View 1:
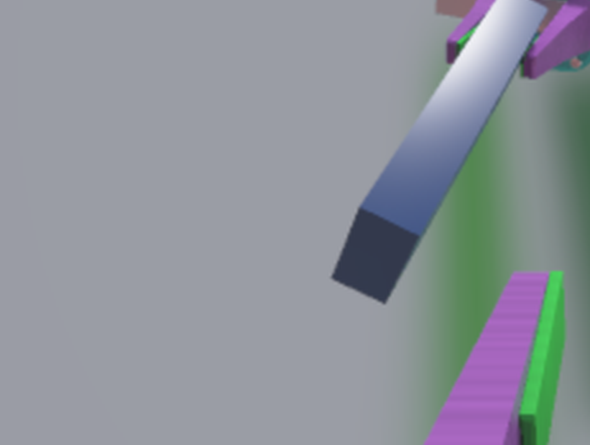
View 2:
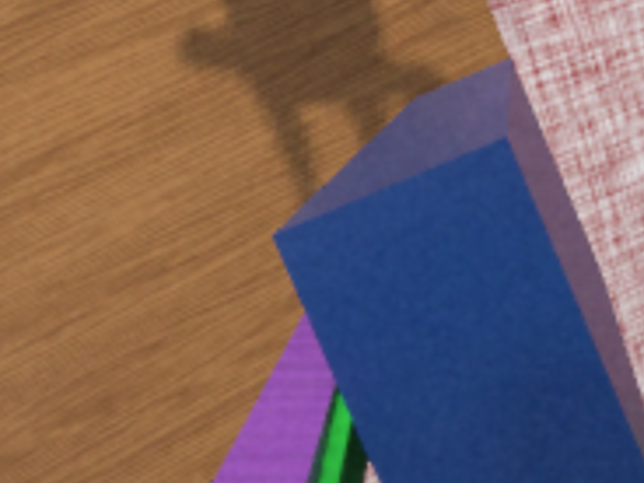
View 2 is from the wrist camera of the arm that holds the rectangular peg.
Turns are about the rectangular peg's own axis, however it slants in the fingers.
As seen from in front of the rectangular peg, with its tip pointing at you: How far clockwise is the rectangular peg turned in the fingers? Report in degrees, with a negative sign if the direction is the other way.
+23.0
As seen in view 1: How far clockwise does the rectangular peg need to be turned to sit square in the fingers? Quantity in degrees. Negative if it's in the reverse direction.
-23.0
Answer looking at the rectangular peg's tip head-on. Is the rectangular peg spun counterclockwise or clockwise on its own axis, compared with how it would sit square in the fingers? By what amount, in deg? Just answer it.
23.0° clockwise
